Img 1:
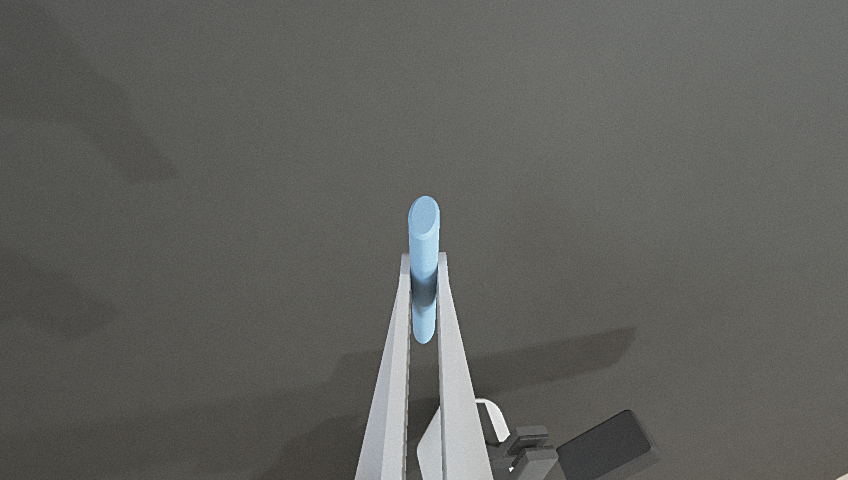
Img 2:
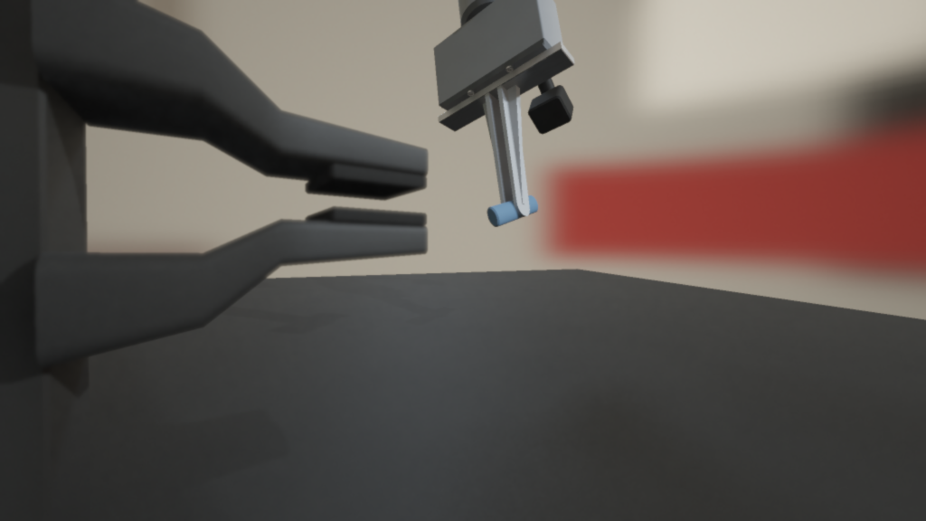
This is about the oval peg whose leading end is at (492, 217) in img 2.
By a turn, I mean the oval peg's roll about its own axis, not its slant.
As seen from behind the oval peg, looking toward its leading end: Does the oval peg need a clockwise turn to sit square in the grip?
No

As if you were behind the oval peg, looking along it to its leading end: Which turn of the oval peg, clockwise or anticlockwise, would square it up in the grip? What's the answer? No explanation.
Anticlockwise

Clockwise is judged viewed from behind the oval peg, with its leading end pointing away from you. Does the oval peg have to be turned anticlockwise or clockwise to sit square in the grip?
Anticlockwise
